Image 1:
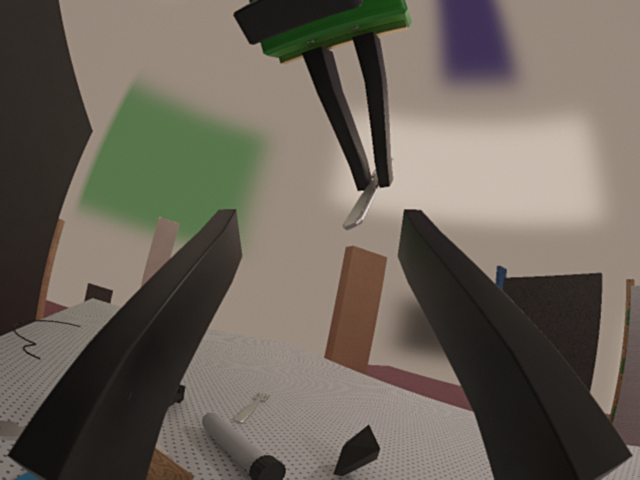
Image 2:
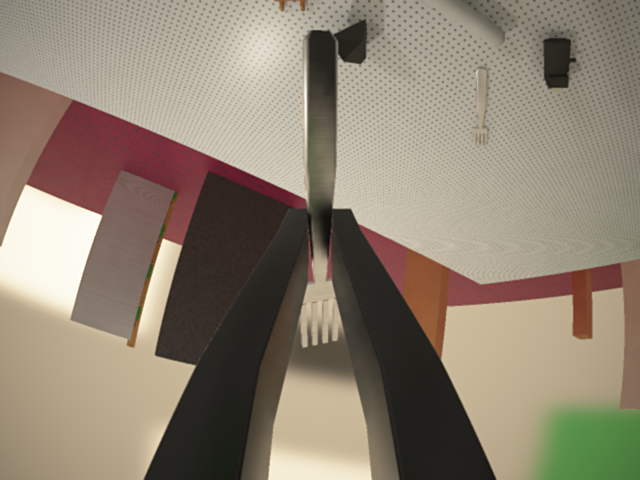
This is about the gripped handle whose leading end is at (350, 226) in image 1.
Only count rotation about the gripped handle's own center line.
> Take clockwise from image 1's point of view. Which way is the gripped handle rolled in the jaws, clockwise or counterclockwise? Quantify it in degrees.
counterclockwise, 17°
